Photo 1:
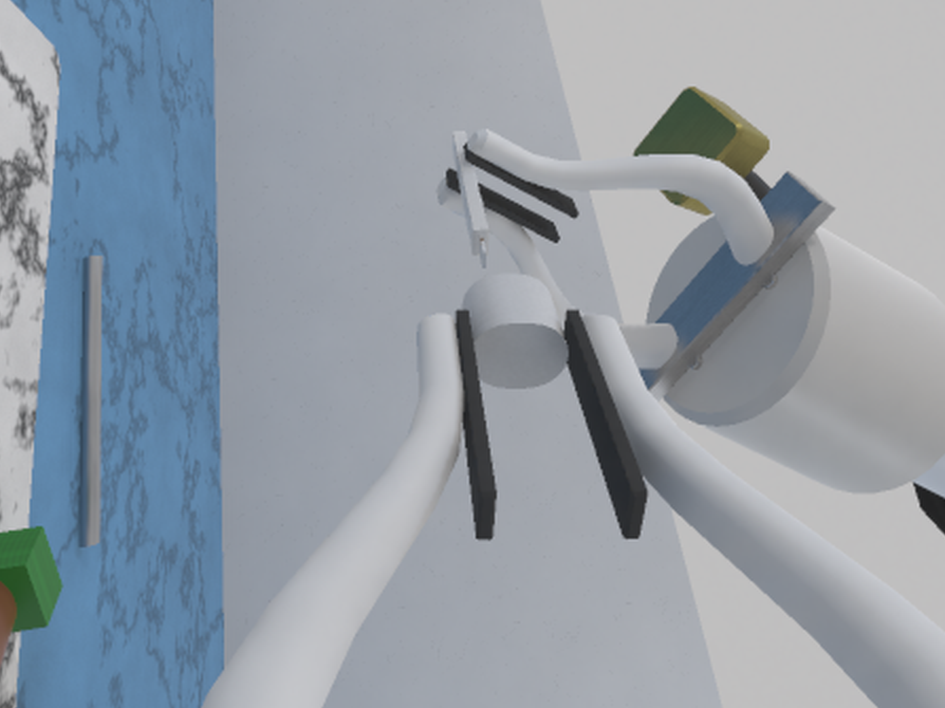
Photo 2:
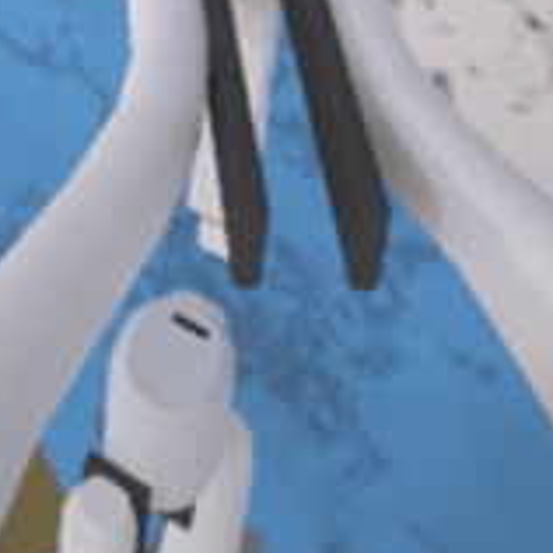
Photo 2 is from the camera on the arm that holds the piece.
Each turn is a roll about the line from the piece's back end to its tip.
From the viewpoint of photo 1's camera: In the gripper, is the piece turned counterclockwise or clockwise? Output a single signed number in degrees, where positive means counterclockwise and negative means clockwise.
31

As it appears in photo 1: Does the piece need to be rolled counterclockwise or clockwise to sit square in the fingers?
Clockwise

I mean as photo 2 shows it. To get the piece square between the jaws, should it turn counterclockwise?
Yes

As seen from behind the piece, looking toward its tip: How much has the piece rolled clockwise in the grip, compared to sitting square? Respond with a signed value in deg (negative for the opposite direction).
31

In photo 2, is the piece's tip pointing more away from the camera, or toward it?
Away
